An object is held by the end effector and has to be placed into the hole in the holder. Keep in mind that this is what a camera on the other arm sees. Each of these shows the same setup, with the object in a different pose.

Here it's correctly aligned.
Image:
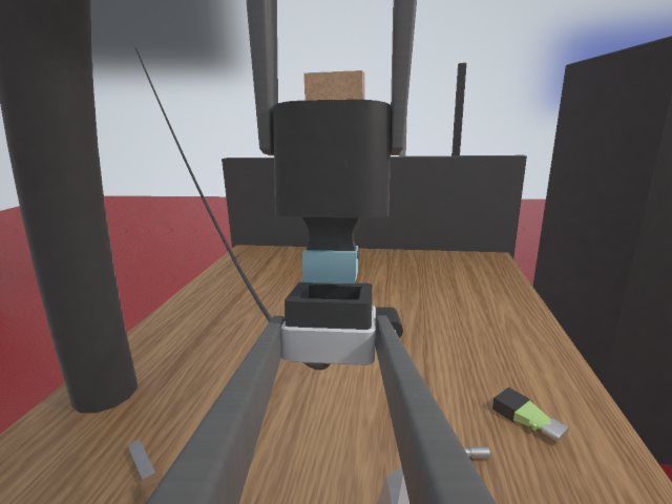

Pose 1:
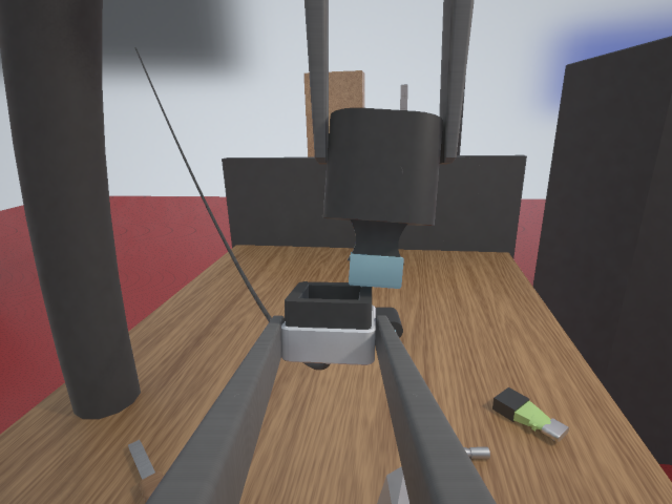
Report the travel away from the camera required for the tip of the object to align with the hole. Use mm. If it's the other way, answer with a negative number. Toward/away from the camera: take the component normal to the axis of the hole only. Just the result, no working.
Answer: -1
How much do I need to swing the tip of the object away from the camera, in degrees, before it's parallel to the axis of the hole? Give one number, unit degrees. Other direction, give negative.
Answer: +6
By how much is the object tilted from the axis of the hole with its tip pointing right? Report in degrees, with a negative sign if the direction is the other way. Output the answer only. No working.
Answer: -4
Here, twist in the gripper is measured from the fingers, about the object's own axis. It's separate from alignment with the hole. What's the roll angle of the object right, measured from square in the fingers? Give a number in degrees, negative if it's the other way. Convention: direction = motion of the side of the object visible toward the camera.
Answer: 0
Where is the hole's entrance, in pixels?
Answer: [331, 291]
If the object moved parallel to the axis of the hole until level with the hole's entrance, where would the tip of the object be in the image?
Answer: [373, 291]
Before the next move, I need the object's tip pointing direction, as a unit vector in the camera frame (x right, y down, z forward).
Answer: [-0.07, 1.00, 0.05]

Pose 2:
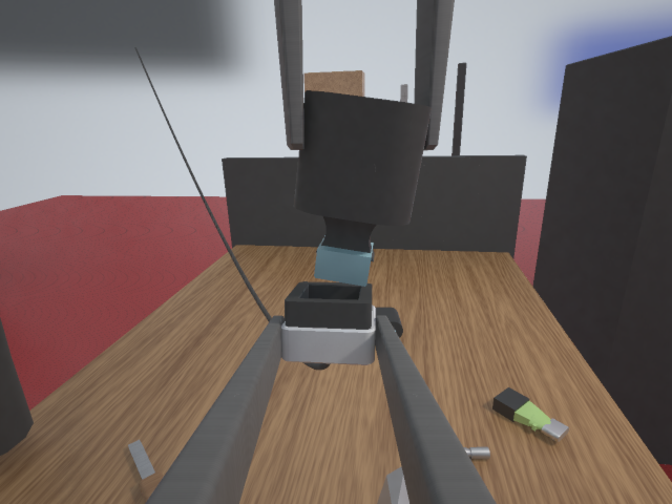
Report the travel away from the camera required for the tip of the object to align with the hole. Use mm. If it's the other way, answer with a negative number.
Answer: +1
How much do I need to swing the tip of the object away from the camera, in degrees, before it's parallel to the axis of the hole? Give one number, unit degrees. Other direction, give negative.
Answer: -9
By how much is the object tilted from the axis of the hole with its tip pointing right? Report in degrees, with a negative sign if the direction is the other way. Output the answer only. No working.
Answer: -7
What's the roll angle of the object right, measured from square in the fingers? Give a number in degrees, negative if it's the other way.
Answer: -20
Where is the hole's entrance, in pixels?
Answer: [331, 291]
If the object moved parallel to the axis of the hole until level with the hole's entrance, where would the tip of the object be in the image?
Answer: [342, 292]
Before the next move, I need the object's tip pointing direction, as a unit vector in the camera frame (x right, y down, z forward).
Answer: [-0.13, 0.94, 0.31]
